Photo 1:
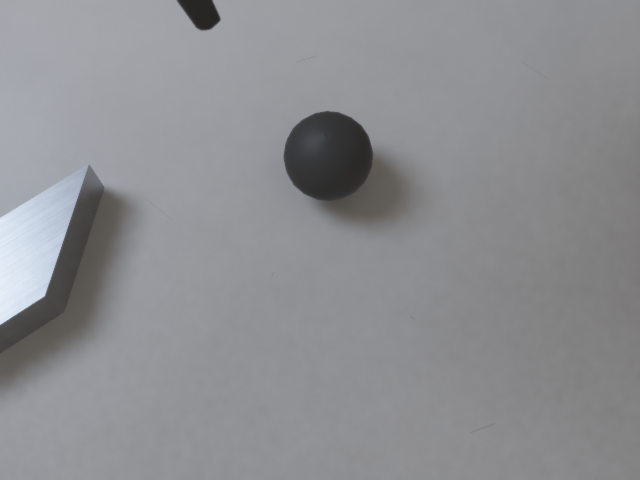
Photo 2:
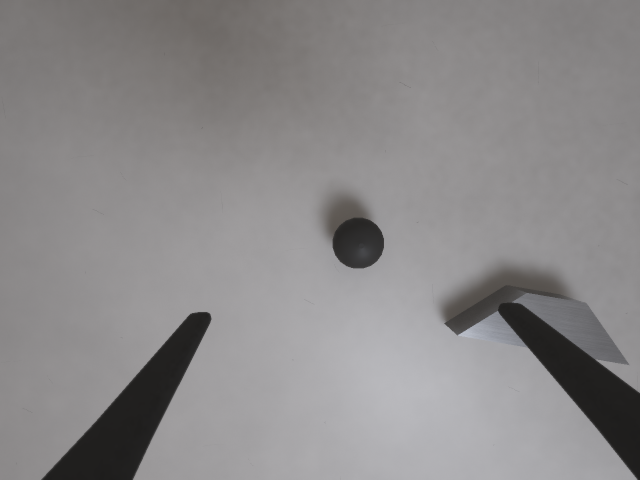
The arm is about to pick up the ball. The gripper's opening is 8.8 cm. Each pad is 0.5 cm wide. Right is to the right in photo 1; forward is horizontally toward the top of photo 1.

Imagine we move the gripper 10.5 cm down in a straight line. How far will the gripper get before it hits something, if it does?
All the way
